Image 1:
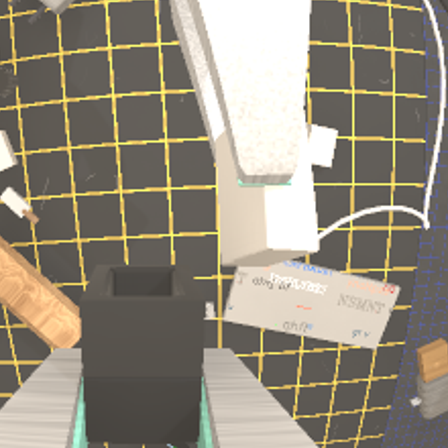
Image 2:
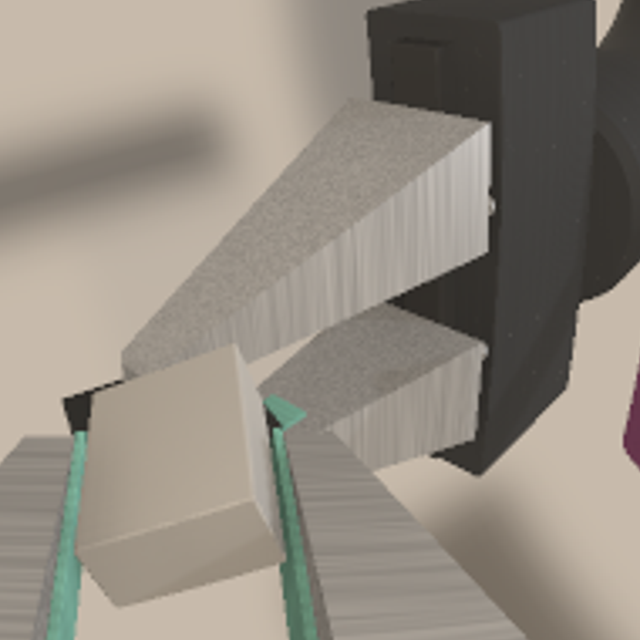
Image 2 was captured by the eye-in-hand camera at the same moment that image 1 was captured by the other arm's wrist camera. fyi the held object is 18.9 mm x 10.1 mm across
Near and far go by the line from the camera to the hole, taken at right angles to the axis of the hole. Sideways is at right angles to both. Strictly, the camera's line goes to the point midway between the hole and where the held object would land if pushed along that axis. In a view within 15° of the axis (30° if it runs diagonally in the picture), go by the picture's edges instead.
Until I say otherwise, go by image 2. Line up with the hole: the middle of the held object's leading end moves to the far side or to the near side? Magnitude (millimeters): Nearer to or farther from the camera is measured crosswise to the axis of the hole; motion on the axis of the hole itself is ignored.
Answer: Far side, 22 mm
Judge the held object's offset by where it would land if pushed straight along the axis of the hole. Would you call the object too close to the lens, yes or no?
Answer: Yes
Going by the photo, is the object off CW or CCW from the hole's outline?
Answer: It's off 14° CCW.
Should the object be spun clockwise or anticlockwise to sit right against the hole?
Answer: clockwise
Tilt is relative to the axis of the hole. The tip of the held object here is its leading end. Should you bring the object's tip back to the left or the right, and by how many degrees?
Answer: The left, 19°
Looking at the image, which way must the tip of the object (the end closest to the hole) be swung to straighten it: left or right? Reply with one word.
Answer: left
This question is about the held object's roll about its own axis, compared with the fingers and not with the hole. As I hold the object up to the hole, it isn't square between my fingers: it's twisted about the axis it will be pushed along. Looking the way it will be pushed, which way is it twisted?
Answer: Counterclockwise
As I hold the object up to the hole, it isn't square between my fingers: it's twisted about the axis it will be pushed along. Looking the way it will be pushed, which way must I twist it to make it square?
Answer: Clockwise
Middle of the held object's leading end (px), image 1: (266, 259)
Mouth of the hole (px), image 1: (142, 279)
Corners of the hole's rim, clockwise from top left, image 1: (113, 267), (172, 267), (180, 294), (104, 294)
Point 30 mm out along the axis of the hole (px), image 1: (142, 103)
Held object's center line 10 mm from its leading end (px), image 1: (263, 204)
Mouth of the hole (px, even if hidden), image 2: (202, 504)
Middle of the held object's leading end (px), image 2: (178, 398)
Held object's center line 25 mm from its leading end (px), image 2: (180, 550)
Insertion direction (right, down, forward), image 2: [-0.33, -0.45, 0.83]
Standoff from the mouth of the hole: 3 mm
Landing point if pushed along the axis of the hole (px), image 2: (169, 384)
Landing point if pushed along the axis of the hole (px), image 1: (265, 278)
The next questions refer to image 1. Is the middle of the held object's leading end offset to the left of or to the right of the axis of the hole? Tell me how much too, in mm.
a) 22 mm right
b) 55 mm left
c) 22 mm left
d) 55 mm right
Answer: a
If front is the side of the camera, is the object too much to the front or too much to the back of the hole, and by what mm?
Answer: Too much to the back, 4 mm.
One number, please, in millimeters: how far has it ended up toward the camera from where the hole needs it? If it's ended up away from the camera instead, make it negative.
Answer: -4 mm
